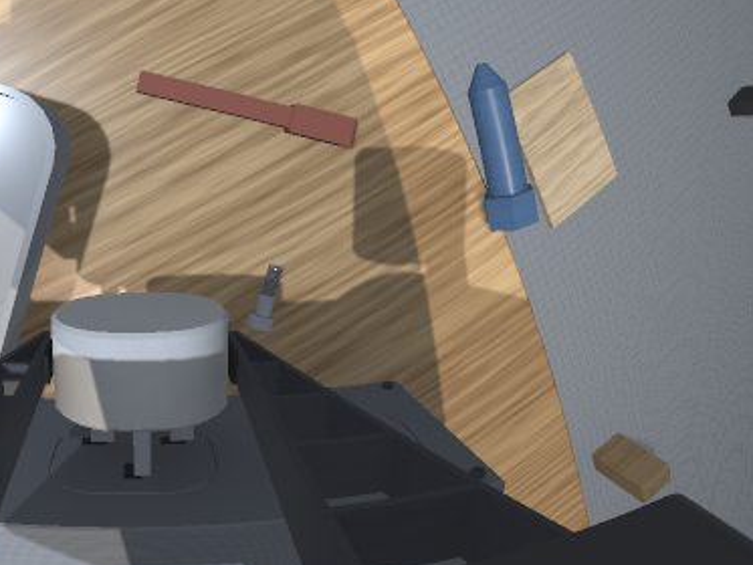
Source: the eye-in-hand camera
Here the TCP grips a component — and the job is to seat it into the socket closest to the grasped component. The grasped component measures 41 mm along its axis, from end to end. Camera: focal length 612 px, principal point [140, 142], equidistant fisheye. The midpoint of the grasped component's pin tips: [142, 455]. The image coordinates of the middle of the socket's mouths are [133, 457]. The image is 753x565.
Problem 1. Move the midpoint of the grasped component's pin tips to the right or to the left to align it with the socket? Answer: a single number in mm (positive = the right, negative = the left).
-2.4
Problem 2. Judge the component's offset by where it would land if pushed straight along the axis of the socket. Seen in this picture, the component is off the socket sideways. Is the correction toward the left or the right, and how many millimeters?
Toward the left, 2.4 mm
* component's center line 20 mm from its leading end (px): [141, 388]
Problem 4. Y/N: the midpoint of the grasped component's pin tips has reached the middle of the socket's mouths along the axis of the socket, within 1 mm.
yes
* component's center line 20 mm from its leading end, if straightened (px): [141, 388]
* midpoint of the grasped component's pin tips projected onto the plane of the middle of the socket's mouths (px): [142, 455]
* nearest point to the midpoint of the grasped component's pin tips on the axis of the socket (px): [133, 456]
